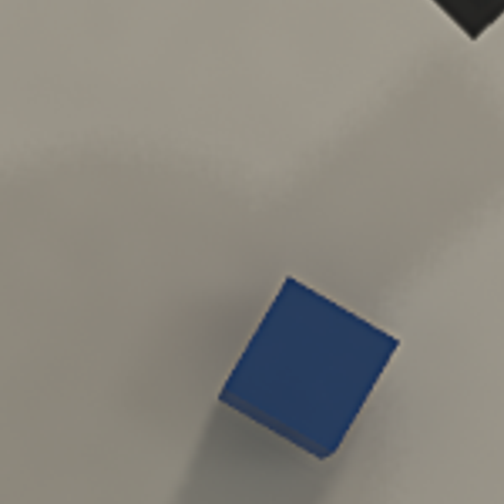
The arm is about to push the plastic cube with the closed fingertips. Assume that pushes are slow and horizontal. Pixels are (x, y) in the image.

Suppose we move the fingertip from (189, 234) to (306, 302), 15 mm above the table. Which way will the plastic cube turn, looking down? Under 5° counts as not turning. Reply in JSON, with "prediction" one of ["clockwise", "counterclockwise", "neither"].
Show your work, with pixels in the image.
In the image, it goes mostly right.
The center of mass is at (305, 370). Projected to the push's height, it's at (308, 367).
The push's line passes above the center of mass.
Pushing right, above the center of mass, turns it clockwise.
Answer: {"prediction": "clockwise"}
